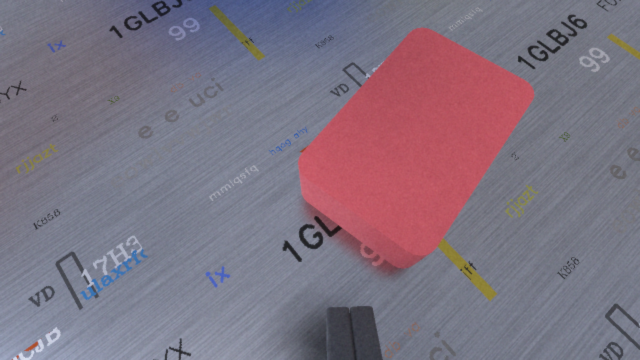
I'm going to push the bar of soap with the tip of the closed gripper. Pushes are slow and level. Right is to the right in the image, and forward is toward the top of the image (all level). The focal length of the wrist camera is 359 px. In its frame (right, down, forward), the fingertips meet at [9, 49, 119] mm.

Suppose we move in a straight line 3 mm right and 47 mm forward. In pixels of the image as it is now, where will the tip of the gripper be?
[353, 196]

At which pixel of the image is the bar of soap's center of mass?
[413, 142]

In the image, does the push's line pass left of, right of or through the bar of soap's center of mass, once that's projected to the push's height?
Left of it

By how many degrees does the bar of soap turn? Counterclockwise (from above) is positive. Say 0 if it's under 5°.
-9
